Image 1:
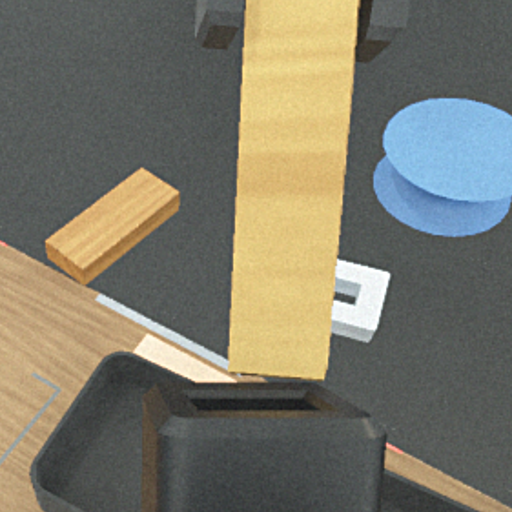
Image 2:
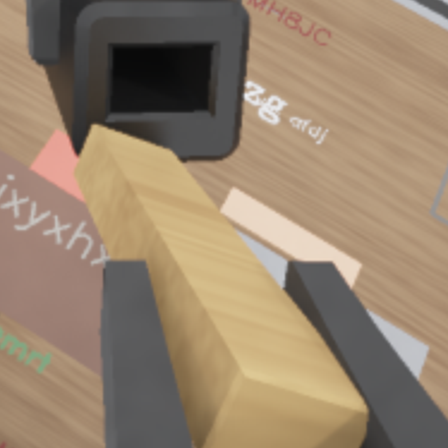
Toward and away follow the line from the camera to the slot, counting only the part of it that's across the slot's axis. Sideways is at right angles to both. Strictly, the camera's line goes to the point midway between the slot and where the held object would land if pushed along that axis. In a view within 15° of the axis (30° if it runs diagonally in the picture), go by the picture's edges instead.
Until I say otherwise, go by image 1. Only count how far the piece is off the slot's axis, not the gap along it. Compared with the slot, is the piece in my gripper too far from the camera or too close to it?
It's too far from the camera.

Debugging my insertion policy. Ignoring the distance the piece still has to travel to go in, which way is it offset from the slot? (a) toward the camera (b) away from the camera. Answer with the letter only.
b

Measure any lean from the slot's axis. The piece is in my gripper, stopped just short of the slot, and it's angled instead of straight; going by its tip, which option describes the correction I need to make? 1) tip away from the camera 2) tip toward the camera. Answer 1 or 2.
2

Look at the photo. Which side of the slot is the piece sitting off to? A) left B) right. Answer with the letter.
B

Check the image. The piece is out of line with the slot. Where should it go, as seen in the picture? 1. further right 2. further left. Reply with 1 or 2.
2
